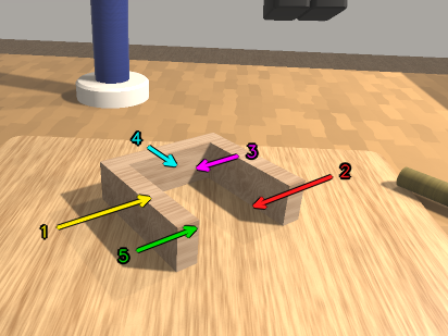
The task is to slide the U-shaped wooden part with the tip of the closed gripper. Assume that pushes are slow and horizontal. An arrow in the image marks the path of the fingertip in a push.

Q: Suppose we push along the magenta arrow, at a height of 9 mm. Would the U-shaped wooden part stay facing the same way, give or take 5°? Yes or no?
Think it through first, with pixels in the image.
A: The push goes from [236, 156] to [198, 167].
In the image, it goes mostly left.
The center of mass is at [188, 183]. Projected to the push's height, it's at [188, 191].
The push's line passes above the center of mass.
Pushing left, above the center of mass, turns it counterclockwise.
Answer: No
